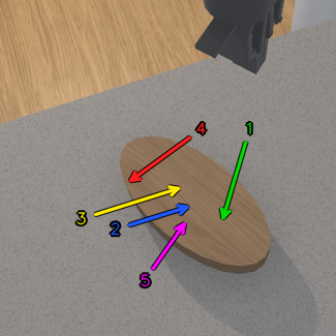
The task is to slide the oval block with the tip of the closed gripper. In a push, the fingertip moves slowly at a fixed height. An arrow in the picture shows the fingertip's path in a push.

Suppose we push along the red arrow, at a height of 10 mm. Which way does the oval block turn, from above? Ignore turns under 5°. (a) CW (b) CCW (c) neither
b

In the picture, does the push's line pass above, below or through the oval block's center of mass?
Above it

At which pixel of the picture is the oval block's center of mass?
[194, 203]

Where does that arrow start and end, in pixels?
From [189, 137] to [130, 180]
